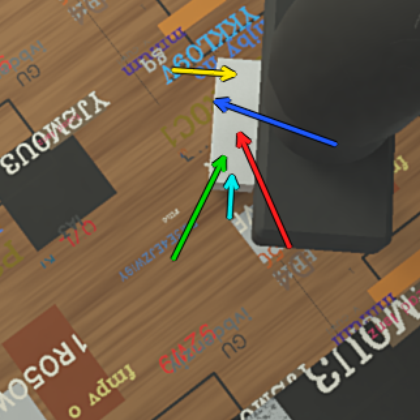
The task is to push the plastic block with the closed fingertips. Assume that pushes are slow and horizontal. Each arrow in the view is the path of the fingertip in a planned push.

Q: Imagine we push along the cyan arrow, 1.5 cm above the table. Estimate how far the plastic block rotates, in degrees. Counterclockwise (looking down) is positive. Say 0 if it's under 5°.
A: 0
